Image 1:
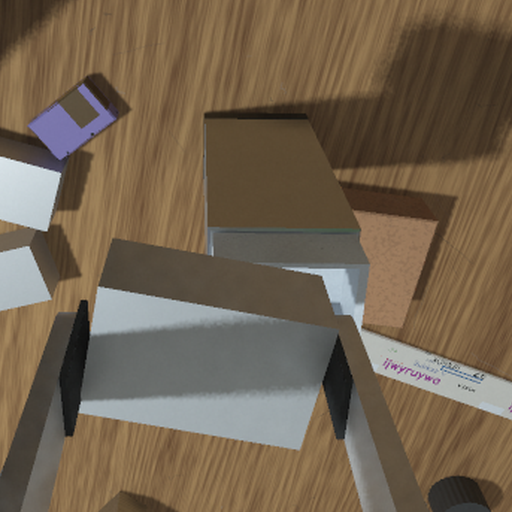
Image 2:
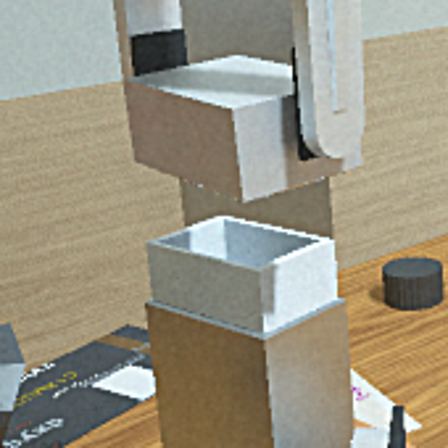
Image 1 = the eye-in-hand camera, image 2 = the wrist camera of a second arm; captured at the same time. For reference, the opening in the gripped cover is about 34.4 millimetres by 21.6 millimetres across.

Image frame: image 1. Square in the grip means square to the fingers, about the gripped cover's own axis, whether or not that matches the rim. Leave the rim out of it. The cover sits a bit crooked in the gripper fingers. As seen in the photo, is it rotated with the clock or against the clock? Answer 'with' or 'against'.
with
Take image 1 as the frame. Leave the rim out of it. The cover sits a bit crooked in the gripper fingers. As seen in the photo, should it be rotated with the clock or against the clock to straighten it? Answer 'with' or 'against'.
against
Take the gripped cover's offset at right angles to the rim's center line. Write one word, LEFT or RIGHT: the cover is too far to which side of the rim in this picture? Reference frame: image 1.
LEFT
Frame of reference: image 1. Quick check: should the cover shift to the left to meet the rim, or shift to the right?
It should shift to the right.
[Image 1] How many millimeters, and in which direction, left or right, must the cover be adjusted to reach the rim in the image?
16.9 mm, right
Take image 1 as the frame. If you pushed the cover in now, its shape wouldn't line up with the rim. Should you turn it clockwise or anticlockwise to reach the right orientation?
Turn it anticlockwise.
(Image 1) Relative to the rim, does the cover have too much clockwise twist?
Yes.
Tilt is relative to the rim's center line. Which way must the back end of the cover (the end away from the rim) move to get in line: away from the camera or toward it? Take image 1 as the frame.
Away from the camera
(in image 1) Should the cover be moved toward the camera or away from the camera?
away from the camera
